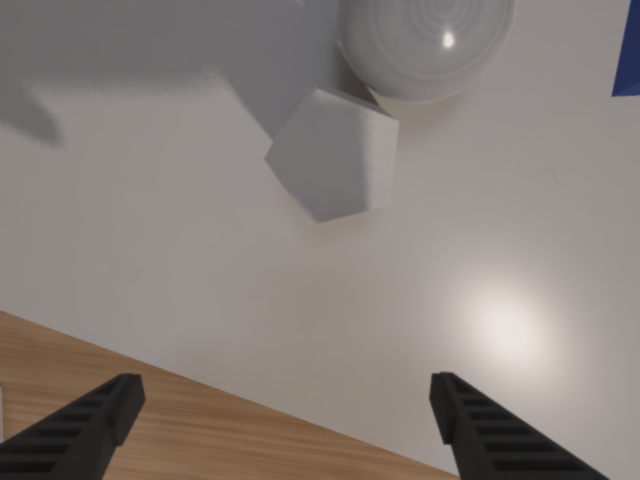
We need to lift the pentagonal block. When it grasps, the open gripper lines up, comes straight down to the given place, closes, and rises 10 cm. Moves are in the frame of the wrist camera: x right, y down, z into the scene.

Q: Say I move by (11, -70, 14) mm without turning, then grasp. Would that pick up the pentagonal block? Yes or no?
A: Yes
